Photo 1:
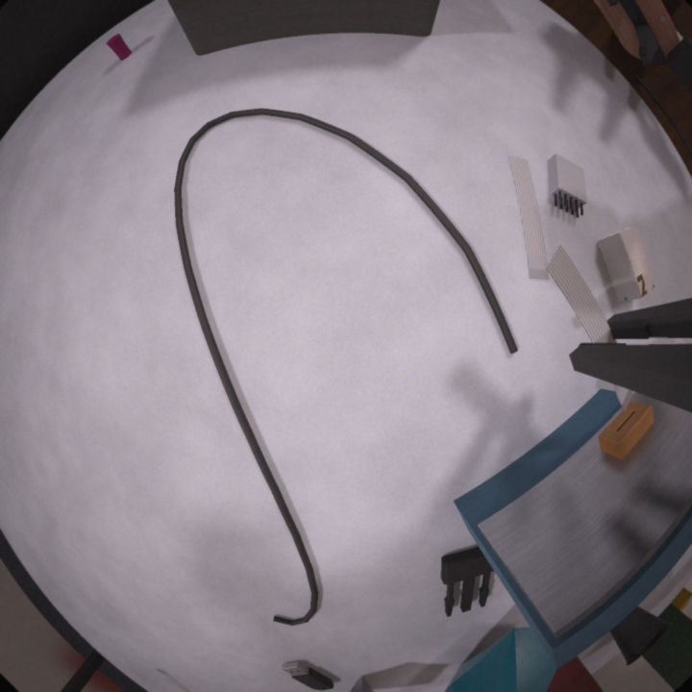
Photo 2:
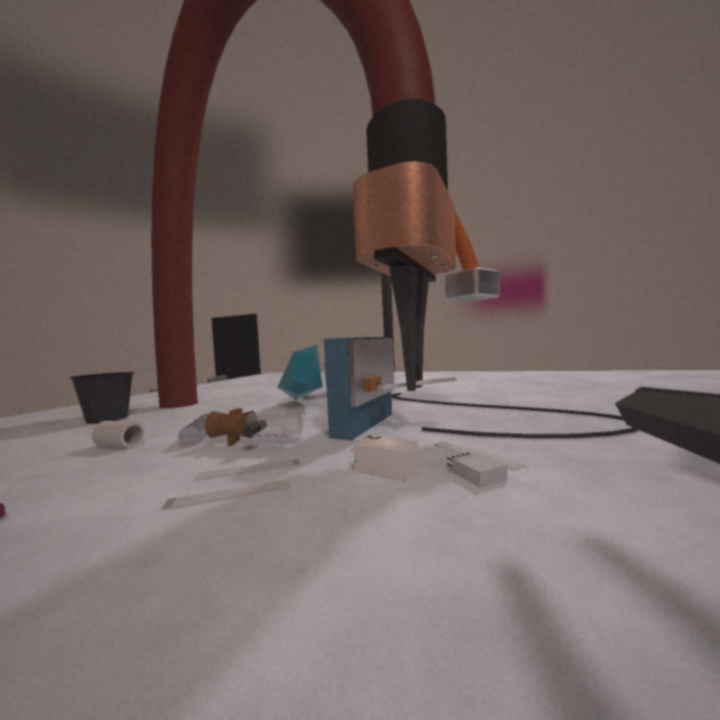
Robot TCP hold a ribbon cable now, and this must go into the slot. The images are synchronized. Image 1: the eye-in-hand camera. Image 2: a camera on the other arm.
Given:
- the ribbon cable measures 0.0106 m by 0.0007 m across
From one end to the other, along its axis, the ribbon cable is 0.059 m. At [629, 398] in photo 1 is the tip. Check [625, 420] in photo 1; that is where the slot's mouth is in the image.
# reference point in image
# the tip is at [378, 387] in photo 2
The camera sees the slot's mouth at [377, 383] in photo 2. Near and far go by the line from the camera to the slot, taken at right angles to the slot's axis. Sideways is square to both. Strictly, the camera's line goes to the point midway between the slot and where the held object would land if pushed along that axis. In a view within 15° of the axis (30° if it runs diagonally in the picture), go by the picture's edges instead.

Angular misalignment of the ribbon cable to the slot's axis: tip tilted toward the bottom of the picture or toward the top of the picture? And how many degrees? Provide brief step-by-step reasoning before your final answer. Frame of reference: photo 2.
Tip at [378, 387]
50 mm back along its center line: [443, 380]
If it were straight, that would be at [443, 389]
The difference has a component of 9.0 px toward the top of the picture
At about 1.36 px/mm, that's 9.0 / 1.36 = 6.6 mm
Its tail end leans asin(6.6 / 50) = 8° that way, so its tip points toward the bottom of the picture
=> down, 8°
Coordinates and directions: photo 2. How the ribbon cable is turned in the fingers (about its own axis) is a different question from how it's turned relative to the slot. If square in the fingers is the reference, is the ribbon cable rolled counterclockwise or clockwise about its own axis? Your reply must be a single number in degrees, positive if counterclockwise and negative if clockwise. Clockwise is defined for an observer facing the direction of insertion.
9
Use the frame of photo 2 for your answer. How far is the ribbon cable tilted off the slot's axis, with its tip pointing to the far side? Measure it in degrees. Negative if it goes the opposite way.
-16
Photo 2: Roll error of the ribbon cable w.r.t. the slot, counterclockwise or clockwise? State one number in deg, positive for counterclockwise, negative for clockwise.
9
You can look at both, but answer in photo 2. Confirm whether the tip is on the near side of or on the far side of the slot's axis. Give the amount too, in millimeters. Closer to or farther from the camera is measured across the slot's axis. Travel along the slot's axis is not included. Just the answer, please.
near side, 6.1 mm
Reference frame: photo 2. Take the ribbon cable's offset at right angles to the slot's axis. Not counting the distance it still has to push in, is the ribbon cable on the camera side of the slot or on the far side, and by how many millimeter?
On the camera side, 6.1 mm.
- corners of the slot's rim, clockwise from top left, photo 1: [633, 410], [635, 410], [617, 430], [615, 430]
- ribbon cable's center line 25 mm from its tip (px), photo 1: [607, 347]
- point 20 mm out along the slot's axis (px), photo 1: [614, 368]
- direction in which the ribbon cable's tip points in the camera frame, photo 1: [0.71, 0.70, 0.09]
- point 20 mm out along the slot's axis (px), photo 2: [400, 384]
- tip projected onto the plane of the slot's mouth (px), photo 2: [374, 387]
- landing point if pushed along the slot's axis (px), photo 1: [631, 408]
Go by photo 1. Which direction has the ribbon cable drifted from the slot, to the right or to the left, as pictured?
It has drifted to the right.
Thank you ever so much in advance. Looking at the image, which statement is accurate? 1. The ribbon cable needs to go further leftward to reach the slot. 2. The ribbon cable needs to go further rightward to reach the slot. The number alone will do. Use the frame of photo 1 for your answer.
1
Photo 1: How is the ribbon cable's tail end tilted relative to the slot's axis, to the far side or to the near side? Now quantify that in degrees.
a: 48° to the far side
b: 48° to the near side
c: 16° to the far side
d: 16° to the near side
d
